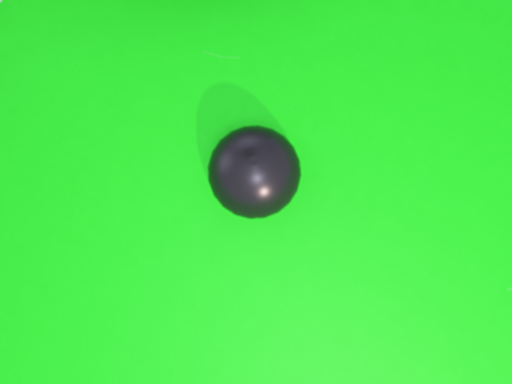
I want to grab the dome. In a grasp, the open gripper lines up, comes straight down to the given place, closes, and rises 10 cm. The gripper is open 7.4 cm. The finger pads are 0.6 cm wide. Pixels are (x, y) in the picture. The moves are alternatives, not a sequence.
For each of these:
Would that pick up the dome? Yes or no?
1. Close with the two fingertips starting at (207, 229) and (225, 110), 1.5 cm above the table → No
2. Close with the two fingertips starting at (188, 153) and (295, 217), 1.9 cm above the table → No
